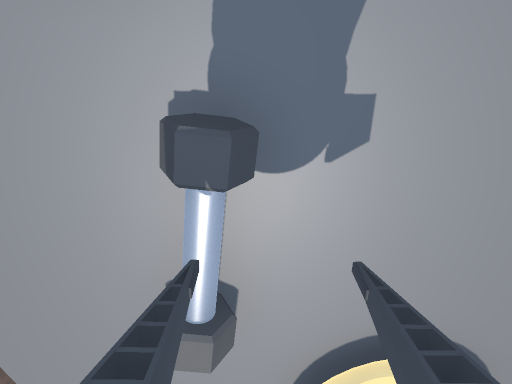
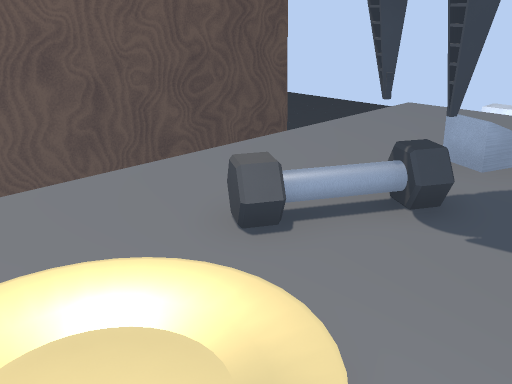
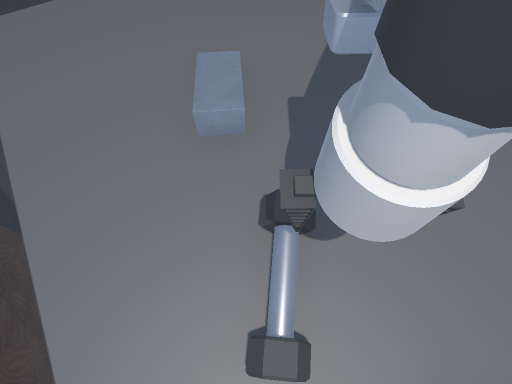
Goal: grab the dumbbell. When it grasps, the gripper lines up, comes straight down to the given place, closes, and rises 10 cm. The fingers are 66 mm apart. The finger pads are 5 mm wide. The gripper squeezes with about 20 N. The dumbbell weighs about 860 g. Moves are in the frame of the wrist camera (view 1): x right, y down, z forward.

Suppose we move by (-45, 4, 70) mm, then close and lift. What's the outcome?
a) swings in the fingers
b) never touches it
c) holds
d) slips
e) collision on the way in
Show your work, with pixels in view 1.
Open fingertips: (148, 246) and (250, 248)
Their height above the table: 22 mm
Way in: clear.
The fingers overlap it by 14 mm from their tips.
Width at the pads: 24 mm
Once gripped, the pads press on it about 5° from head-on.
Weight: about 860 g
Center of mass: (202, 250), 1 mm horizontally from the middle of where it's gripped
The pads can hold that.
Answer: c
